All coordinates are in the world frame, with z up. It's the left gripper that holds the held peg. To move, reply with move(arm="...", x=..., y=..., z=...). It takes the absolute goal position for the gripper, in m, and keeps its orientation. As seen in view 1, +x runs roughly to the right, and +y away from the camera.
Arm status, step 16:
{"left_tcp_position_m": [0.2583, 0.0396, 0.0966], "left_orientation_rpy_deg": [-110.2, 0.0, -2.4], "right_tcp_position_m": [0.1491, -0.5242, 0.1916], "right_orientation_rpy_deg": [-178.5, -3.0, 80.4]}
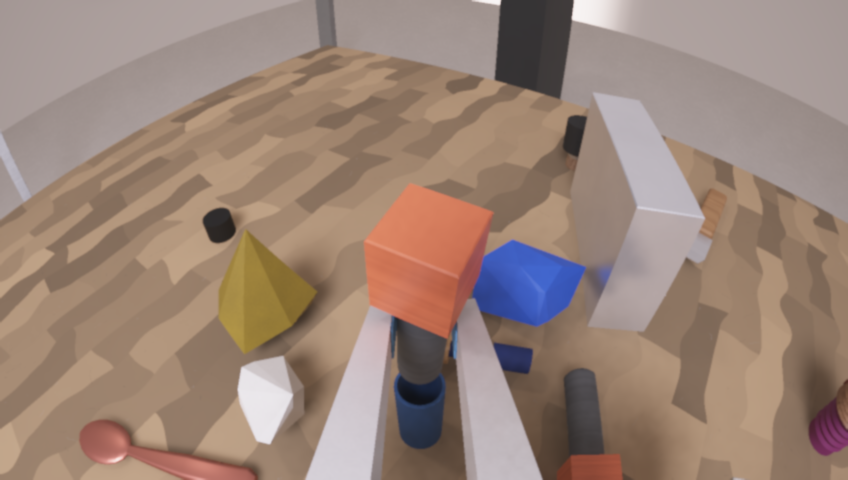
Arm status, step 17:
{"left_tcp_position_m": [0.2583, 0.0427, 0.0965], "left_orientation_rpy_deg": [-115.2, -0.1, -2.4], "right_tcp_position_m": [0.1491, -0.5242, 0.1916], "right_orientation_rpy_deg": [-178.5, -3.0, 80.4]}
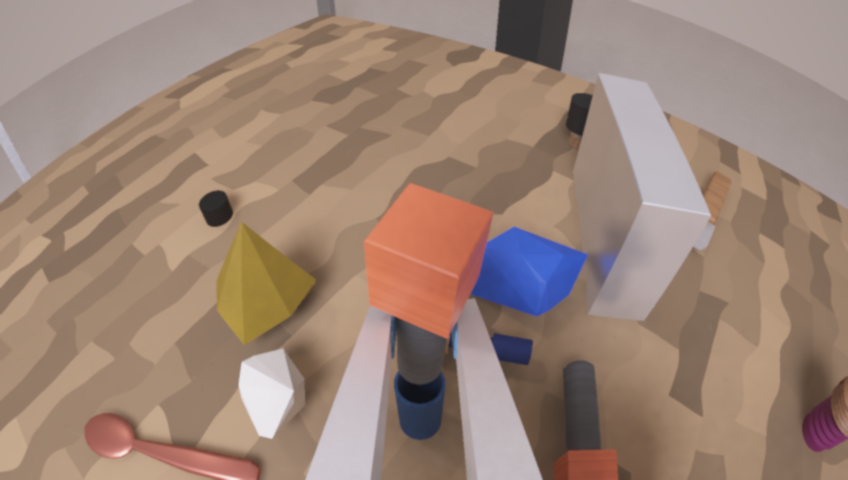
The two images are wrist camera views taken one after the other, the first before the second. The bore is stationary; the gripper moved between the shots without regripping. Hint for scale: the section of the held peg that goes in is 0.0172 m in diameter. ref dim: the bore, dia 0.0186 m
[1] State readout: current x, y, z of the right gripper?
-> [0.1491, -0.5242, 0.1916]
